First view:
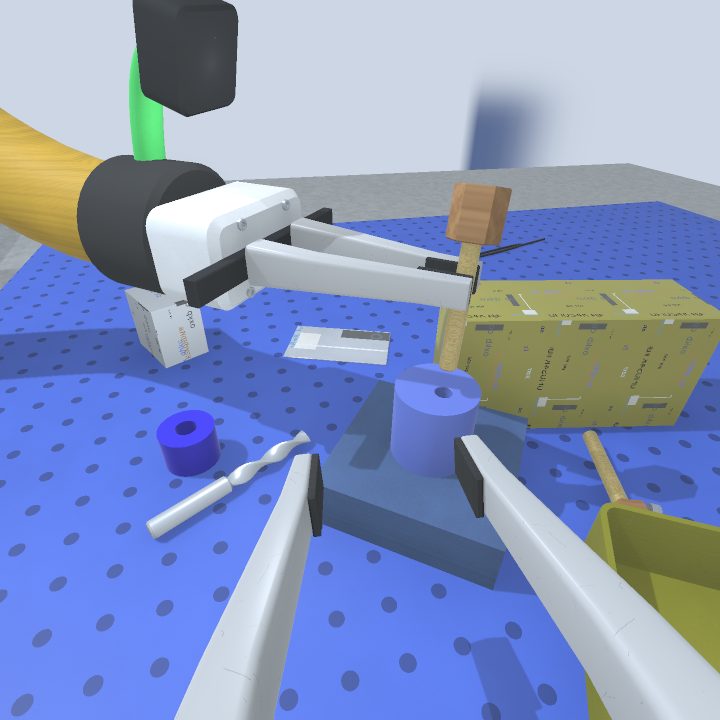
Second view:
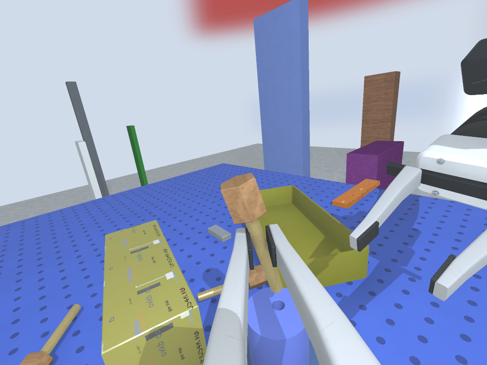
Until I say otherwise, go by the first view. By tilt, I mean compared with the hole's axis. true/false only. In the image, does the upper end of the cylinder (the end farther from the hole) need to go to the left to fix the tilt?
true

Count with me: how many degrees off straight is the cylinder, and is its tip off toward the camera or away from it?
13 degrees, toward the camera.

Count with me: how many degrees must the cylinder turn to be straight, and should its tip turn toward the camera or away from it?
13 degrees, away from the camera.

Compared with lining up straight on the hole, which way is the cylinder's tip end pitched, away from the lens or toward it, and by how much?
Toward the lens, 13°
